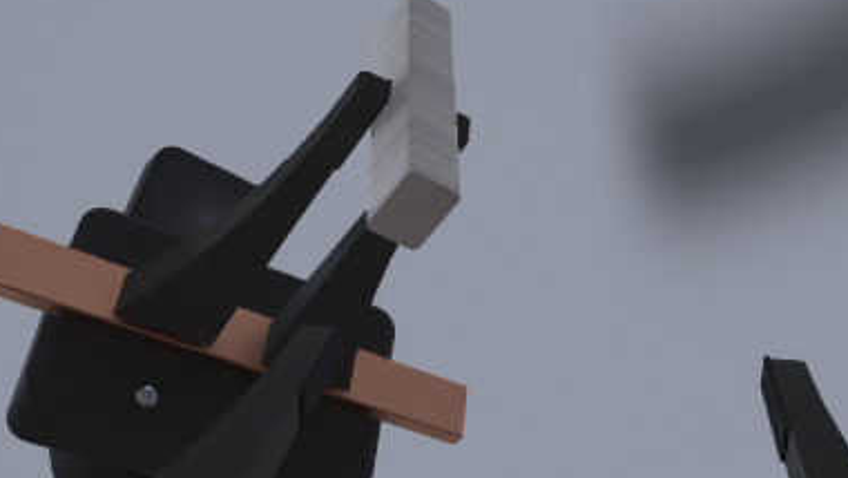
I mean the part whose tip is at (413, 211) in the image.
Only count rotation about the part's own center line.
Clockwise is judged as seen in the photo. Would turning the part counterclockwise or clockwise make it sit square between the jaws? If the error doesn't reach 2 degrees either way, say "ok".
counterclockwise
